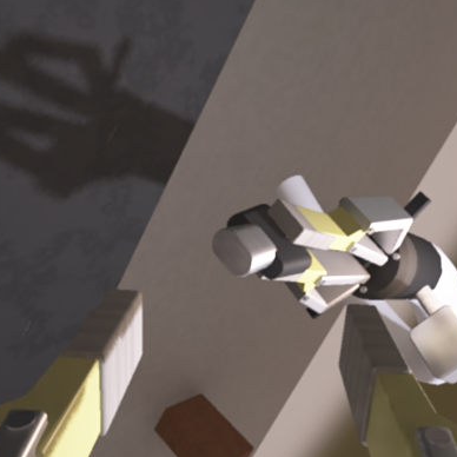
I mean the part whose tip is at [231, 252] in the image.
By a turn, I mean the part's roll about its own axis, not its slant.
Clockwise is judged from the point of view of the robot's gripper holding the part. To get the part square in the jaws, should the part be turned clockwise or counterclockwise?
clockwise
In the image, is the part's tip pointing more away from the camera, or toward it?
toward
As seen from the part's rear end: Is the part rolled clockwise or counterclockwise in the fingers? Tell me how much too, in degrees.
counterclockwise, 6 deg
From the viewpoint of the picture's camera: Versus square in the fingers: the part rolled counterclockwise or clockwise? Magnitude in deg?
clockwise, 6 deg
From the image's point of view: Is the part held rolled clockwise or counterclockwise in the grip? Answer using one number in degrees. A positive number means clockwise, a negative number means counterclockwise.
6
